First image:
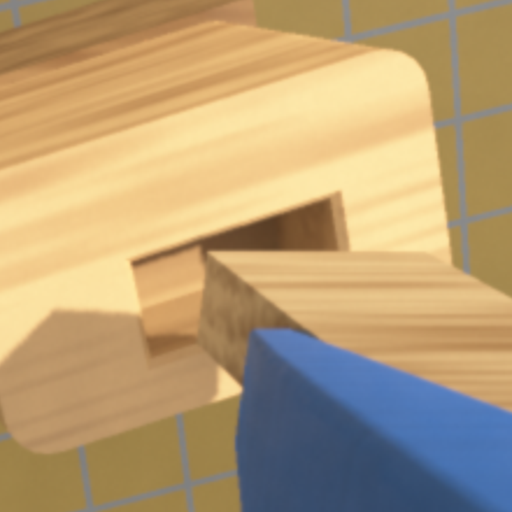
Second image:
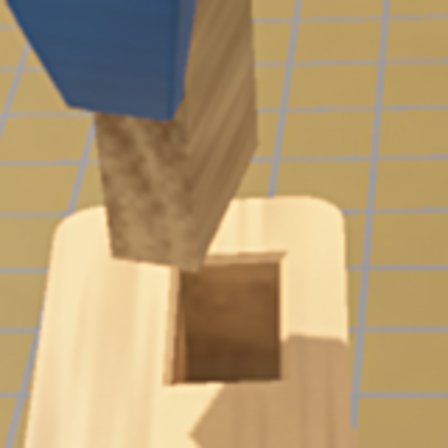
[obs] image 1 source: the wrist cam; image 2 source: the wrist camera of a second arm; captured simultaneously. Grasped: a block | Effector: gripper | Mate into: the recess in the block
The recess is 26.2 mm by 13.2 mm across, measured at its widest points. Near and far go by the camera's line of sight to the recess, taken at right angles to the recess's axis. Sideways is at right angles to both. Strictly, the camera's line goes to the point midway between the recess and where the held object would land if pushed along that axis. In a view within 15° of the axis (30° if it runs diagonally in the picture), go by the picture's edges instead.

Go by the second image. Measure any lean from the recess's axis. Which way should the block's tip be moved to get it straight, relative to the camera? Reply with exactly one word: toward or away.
toward

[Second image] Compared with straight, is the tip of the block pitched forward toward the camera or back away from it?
The tip is pitched back away from the camera.

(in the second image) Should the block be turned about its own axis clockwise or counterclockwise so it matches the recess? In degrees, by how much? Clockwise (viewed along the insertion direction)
16° counterclockwise

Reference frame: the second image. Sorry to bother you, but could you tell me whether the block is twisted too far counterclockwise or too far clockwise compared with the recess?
Clockwise

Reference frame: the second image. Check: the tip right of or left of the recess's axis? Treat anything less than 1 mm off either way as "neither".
Left

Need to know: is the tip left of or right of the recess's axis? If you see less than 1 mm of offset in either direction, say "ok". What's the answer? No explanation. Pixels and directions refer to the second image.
Left
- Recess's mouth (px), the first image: [243, 280]
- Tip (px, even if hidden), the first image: [307, 296]
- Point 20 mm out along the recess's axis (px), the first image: [345, 336]
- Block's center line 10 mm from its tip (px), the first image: [355, 330]
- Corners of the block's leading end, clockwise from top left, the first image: [210, 255], [417, 255], [403, 336], [200, 336]
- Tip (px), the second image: [186, 204]
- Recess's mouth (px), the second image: [227, 315]
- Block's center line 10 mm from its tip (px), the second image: [180, 129]
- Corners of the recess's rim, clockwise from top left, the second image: [178, 259], [281, 254], [281, 376], [170, 381]
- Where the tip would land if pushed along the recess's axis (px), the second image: [196, 323]
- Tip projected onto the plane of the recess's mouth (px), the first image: [229, 255]
